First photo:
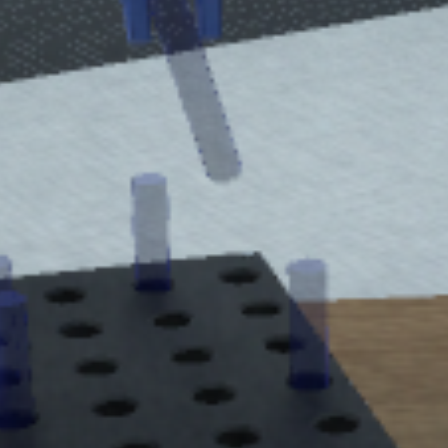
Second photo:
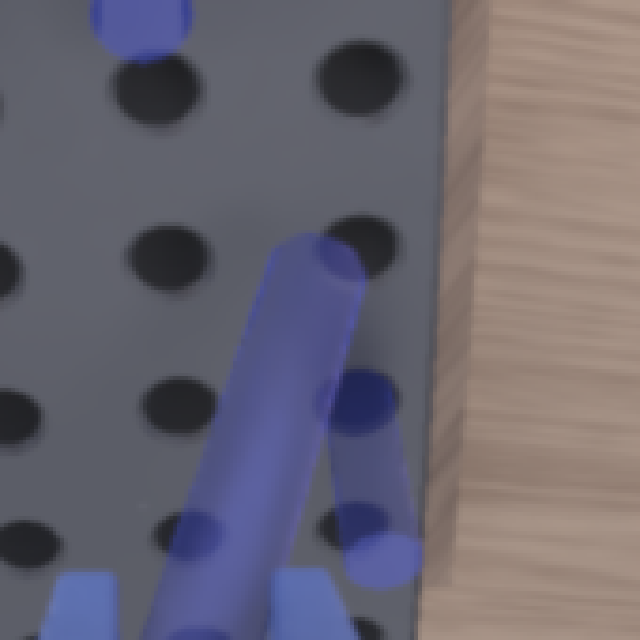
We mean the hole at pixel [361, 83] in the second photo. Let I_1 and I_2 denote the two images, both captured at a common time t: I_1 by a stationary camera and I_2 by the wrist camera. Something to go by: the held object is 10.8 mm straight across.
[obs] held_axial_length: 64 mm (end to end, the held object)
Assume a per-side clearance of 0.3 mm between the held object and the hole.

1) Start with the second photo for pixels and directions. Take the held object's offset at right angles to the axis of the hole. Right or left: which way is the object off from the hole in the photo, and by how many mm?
Left, 10 mm
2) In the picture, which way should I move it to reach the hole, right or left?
right
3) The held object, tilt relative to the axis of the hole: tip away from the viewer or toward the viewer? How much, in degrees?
7° toward
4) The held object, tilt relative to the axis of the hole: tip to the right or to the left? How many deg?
19° right
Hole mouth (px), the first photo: (260, 308)
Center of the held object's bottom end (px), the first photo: (225, 173)
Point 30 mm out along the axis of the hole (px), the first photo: (259, 216)
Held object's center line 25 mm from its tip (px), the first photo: (201, 103)
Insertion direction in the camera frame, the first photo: [-0.02, 0.92, 0.40]
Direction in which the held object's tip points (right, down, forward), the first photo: [0.20, 0.76, 0.62]
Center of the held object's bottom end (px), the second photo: (318, 266)
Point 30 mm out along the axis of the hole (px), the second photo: (390, 197)
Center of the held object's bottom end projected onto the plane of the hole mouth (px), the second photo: (288, 85)
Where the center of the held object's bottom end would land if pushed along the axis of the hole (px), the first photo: (229, 311)
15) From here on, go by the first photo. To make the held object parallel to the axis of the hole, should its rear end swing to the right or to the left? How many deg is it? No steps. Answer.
14° right
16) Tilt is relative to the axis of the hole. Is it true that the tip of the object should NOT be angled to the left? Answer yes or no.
no
